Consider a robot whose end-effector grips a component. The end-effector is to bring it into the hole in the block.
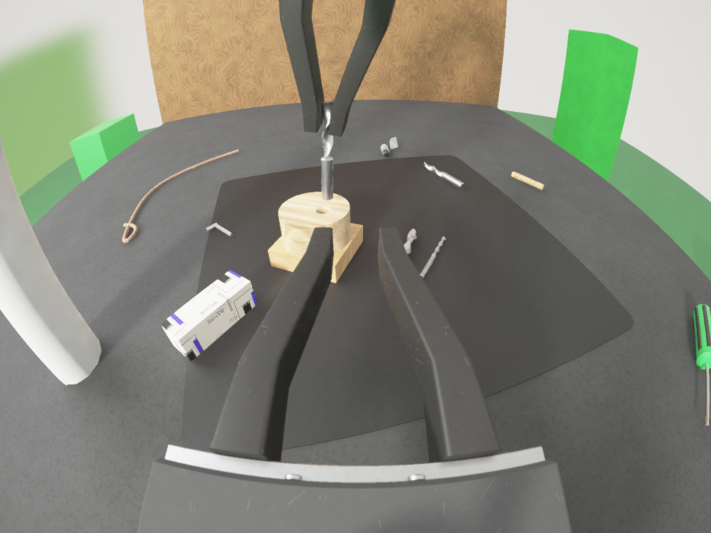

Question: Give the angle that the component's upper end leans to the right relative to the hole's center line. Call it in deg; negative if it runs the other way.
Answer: 3.0
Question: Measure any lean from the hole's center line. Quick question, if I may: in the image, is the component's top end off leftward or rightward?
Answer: It is off 3.0° rightward.
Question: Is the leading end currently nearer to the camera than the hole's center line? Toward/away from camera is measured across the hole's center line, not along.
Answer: no
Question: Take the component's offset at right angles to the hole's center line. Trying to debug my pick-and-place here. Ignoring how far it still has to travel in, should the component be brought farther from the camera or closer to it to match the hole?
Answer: Closer
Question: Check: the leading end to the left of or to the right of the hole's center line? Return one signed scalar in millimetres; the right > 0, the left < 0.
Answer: 4.5
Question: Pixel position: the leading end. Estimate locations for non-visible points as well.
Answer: (327, 198)
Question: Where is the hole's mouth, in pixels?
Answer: (322, 210)
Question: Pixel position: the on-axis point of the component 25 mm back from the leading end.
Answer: (327, 169)
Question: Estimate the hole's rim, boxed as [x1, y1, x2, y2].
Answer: [316, 207, 328, 213]
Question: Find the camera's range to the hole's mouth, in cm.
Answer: 26.3 cm
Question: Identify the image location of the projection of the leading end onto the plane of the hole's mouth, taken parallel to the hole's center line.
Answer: (328, 207)
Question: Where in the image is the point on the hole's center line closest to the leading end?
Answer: (322, 200)
